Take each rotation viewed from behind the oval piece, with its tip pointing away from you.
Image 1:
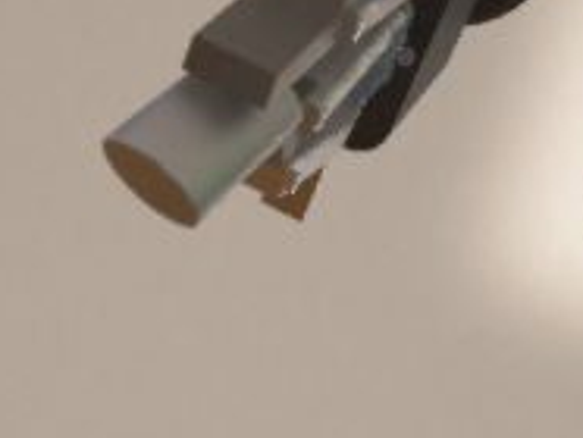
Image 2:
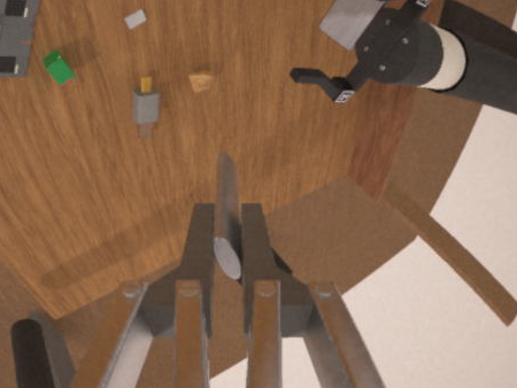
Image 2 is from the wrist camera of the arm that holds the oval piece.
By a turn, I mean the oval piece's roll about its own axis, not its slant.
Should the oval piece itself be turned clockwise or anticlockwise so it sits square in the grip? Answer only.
clockwise
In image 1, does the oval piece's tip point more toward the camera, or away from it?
toward
